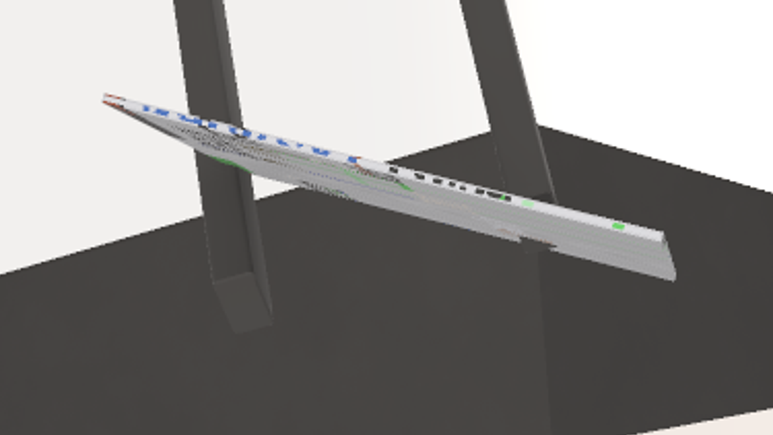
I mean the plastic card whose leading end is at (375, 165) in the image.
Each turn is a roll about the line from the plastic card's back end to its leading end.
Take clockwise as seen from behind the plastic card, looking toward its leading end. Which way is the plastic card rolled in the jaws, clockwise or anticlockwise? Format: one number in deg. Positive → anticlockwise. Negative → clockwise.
30
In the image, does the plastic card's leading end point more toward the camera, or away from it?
Toward
